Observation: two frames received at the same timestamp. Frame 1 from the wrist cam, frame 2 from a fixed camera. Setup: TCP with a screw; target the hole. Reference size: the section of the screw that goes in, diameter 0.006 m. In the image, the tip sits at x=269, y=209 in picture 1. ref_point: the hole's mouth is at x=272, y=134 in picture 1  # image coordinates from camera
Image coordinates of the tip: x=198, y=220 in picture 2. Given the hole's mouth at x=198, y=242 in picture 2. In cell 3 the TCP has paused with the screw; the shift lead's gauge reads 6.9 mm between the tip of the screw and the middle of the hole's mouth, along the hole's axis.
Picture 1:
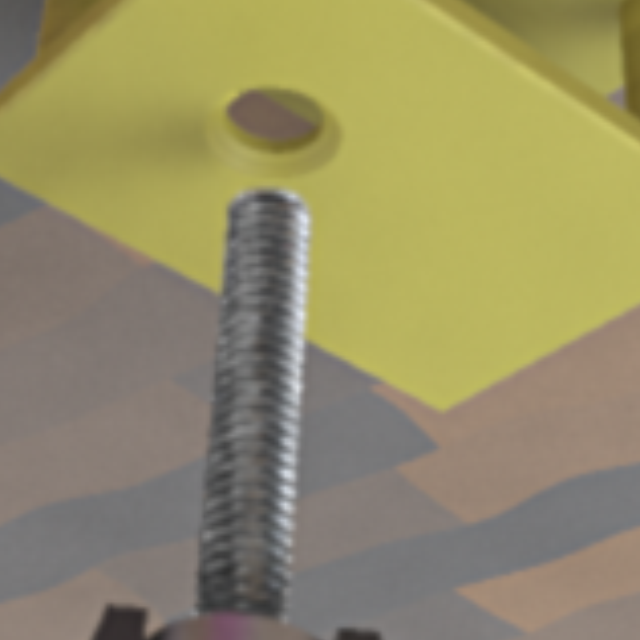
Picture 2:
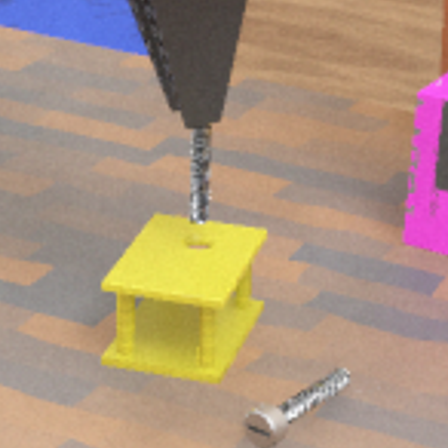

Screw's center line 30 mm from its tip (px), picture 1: x=242, y=591
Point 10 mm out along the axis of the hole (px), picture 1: x=264, y=242
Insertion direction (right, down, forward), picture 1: [0.07, -0.80, 0.59]
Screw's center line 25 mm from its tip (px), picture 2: x=201, y=139
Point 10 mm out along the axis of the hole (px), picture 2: x=199, y=210
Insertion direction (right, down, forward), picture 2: [-0.04, 0.83, 0.56]
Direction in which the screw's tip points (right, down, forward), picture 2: [-0.03, 0.82, 0.57]
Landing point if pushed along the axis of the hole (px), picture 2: x=198, y=242
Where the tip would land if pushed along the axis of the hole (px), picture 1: x=274, y=135
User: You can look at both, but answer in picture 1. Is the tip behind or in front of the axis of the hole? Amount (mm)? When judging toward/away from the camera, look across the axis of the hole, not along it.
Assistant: 0 mm
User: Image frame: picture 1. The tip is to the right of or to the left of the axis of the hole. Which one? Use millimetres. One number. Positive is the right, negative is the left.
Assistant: 0
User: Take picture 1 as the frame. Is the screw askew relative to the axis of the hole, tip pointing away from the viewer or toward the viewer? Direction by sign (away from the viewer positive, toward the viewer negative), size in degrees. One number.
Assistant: -0.3
